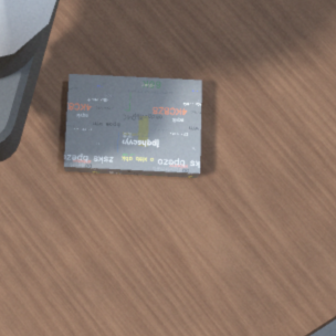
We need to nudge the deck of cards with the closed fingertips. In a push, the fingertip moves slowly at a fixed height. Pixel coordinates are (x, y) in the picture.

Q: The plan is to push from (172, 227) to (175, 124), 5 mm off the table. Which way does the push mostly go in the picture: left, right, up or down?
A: up

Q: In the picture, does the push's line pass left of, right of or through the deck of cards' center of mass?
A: Right of it

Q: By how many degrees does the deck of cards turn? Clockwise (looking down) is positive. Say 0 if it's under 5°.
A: -37
